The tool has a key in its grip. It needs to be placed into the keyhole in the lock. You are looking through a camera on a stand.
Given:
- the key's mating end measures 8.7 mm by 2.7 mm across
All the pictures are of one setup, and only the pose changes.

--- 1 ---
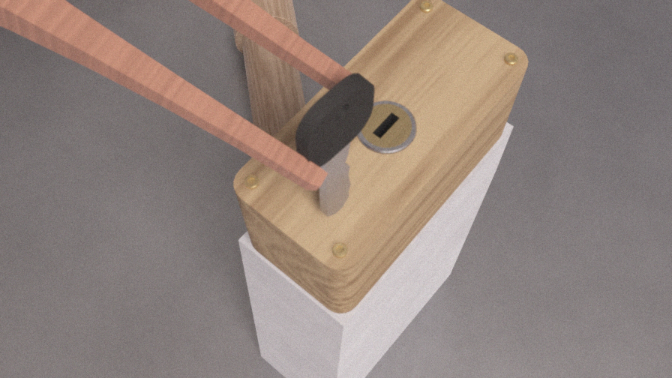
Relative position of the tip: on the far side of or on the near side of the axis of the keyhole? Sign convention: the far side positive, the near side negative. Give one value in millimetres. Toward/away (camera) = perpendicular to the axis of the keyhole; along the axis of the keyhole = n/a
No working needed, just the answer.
-26.6
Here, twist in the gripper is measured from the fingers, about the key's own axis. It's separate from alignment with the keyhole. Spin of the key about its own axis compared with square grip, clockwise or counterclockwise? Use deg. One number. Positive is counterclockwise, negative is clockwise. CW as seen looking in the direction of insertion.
-17.6
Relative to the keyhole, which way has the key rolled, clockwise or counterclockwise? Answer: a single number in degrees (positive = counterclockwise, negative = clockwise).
-4.2
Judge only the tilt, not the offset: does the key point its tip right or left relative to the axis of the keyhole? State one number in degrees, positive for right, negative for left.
-0.9
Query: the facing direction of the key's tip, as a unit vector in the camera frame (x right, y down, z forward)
[0.00, 0.44, 0.90]

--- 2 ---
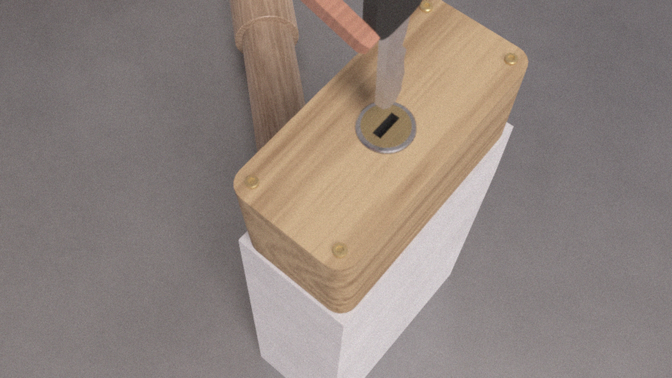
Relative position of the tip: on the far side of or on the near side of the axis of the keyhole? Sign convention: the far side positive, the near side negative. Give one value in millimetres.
0.0
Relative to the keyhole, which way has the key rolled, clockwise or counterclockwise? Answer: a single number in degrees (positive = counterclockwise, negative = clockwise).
0.0
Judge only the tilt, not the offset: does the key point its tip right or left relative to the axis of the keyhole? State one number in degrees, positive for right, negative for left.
0.0
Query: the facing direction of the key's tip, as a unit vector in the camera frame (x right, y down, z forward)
[0.02, 0.44, 0.90]

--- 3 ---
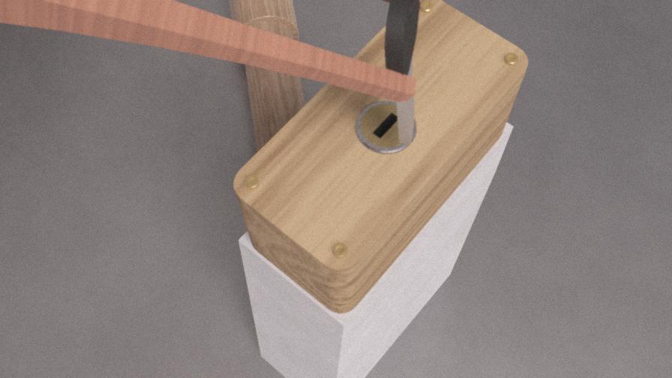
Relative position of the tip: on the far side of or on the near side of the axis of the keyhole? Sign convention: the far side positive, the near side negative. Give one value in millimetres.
-8.5
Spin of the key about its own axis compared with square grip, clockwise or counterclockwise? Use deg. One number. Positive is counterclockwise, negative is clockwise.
-6.6
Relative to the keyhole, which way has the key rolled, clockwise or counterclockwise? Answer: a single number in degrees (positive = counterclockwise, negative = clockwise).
+27.5
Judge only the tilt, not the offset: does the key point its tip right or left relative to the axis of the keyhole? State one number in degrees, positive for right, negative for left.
+5.6
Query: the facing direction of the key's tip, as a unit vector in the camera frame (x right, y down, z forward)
[0.11, 0.46, 0.88]

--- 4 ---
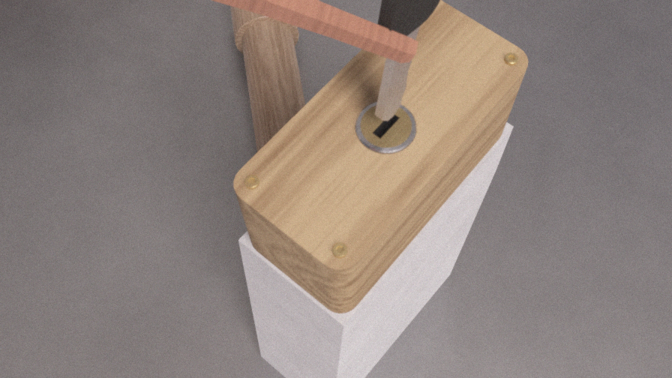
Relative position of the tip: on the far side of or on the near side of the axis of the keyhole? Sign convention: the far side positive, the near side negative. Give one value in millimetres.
0.0
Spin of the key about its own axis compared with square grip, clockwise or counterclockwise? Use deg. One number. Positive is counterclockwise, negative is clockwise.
-31.7
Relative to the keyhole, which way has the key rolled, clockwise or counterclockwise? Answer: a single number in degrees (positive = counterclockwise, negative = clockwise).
-2.6
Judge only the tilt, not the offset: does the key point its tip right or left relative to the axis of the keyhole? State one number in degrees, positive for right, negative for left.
-4.7
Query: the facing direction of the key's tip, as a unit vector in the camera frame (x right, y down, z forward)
[-0.08, 0.53, 0.84]

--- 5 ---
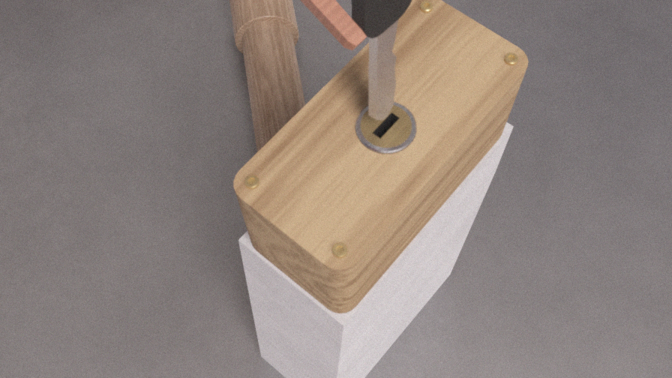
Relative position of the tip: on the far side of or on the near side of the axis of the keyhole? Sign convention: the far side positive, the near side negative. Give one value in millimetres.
+1.0
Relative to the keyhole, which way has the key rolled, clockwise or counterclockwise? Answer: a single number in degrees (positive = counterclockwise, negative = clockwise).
-0.2
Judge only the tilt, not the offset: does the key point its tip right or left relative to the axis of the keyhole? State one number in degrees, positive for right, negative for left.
+2.0
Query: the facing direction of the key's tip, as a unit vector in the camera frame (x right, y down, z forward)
[0.03, 0.58, 0.82]

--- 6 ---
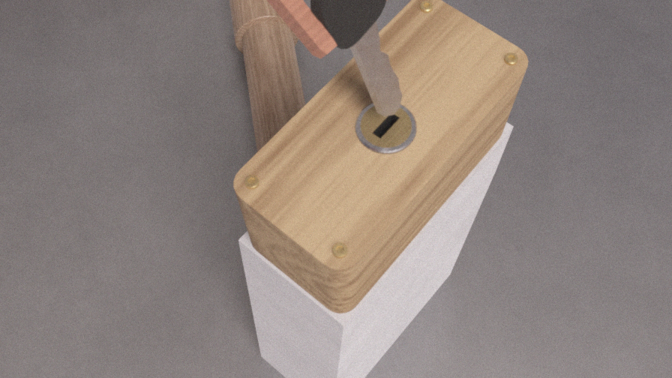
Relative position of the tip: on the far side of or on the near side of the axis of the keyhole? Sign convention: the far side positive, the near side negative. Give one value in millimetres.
+1.8
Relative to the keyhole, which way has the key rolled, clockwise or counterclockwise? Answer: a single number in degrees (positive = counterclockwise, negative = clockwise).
0.0
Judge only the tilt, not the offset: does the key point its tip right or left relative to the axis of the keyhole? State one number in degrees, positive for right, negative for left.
+16.2
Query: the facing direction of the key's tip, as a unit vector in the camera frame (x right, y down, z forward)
[0.29, 0.48, 0.83]

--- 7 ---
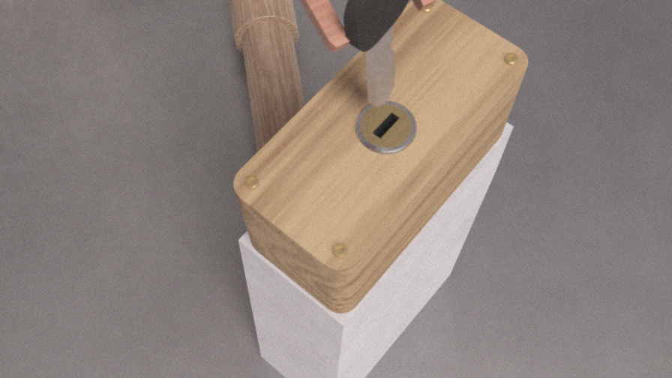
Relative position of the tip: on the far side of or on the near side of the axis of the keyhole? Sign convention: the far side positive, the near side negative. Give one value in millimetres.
+1.9
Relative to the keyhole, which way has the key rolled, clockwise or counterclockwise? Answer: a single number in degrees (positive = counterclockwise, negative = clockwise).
+1.5
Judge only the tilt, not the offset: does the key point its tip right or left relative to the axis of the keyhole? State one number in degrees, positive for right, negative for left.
+2.8
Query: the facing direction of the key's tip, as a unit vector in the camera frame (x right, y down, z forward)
[0.07, 0.36, 0.93]

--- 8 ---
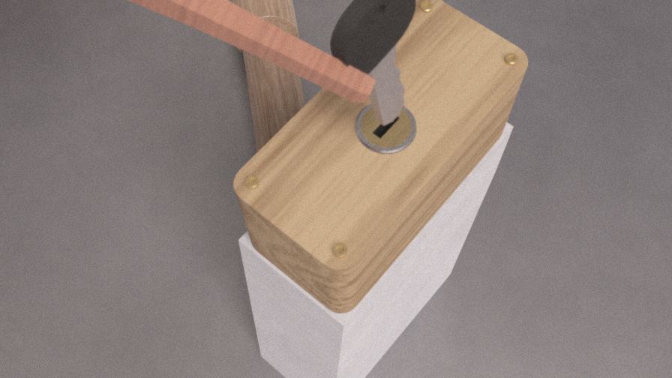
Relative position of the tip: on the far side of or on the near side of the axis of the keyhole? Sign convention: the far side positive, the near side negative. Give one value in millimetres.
-10.1
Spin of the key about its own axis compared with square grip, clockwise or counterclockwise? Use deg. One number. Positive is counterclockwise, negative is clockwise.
-23.0
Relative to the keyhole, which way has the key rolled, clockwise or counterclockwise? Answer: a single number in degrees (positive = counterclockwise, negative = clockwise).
-2.3
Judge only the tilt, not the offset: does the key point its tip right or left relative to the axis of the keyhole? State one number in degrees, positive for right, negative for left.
+6.8
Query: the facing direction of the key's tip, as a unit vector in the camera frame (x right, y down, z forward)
[0.15, 0.29, 0.94]
